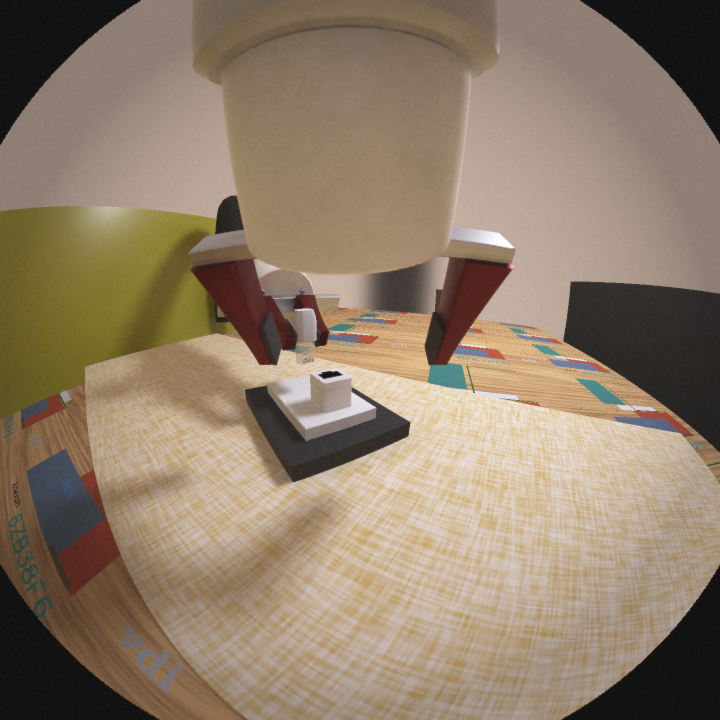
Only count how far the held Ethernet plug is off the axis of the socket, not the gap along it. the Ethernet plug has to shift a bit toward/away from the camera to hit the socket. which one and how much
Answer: toward, 22.0 mm

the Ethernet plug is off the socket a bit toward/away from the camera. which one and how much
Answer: away, 22.0 mm

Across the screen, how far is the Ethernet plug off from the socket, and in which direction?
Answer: 15.5 mm to the left

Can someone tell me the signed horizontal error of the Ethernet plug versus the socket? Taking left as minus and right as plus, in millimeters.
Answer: -15.5 mm
